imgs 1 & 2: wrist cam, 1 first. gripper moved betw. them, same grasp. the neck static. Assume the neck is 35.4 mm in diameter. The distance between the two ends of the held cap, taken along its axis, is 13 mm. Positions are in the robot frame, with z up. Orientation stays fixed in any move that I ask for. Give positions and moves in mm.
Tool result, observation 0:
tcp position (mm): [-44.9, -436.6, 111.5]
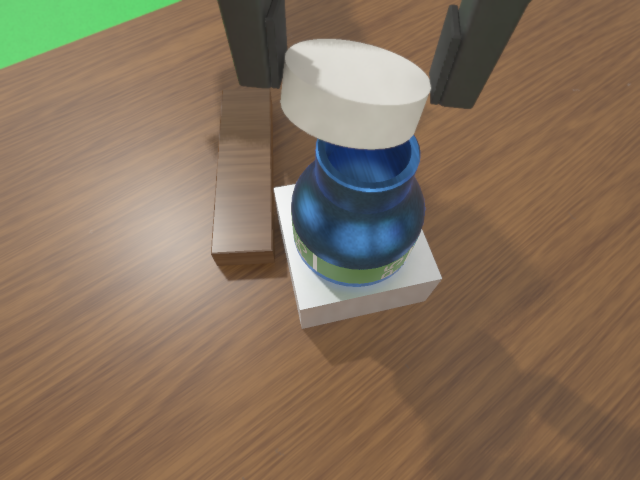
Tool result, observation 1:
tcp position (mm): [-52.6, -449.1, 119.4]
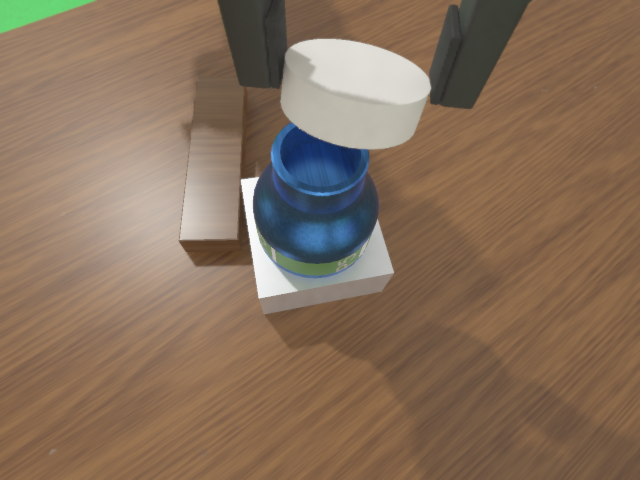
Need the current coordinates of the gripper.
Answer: [-52.6, -449.1, 119.4]
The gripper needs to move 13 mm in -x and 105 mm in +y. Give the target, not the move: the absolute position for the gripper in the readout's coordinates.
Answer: [-65.6, -344.1, 119.4]
